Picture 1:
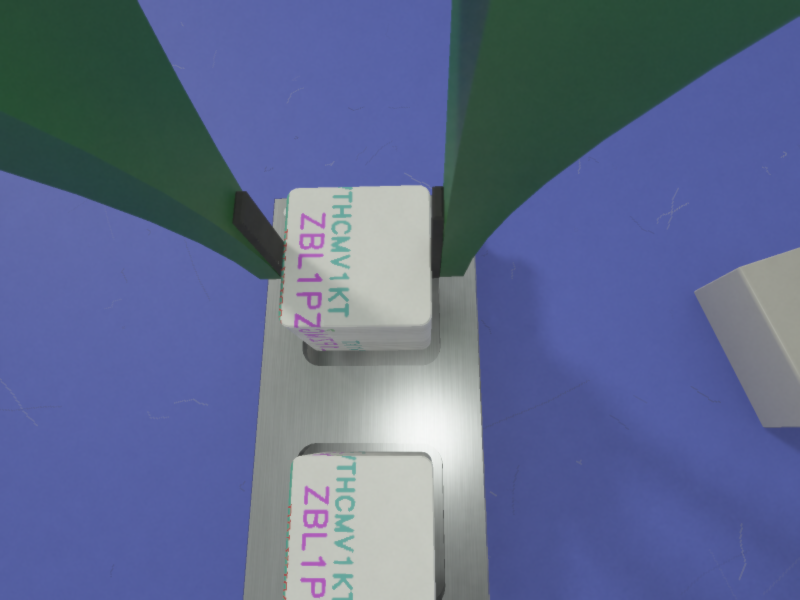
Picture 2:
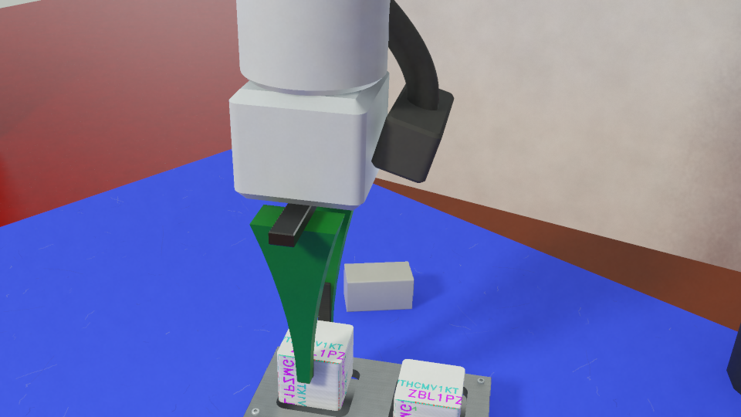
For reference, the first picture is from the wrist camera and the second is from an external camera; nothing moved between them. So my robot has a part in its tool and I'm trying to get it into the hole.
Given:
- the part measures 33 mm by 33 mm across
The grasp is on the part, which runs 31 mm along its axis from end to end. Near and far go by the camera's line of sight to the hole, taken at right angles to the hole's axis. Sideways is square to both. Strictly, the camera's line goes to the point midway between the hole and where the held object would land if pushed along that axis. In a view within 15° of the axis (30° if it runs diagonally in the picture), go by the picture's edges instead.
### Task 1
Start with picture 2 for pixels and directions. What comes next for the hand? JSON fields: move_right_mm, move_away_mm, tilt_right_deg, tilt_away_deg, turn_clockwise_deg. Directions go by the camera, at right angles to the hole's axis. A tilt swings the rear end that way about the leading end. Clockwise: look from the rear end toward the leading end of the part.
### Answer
{"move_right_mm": 1.3, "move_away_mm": -0.3, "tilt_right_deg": 0, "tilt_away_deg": 0, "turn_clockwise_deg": 0}
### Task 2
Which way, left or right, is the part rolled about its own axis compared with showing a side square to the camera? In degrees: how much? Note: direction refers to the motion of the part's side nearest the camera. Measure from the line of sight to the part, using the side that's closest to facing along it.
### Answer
left, 14.8°
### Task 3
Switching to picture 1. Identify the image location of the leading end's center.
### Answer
(371, 292)
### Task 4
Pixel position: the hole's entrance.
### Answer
(371, 298)
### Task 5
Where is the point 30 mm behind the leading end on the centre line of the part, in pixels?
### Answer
(356, 254)
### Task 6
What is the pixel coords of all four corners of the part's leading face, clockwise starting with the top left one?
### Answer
(316, 239), (429, 237), (430, 350), (310, 351)
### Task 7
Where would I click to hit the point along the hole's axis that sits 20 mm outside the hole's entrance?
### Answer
(362, 276)
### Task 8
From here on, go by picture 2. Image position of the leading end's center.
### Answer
(316, 385)
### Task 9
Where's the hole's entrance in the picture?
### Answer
(319, 388)
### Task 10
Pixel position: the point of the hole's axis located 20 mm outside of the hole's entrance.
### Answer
(319, 358)
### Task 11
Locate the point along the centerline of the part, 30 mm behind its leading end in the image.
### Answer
(316, 340)
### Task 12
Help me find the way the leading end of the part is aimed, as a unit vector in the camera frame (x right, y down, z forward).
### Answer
[-0.03, 0.89, 0.46]
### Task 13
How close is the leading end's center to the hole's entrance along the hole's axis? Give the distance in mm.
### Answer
1.2 mm
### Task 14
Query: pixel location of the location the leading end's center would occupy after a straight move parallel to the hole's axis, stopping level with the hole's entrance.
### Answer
(316, 387)
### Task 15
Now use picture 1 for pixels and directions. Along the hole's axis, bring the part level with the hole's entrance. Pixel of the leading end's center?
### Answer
(371, 293)
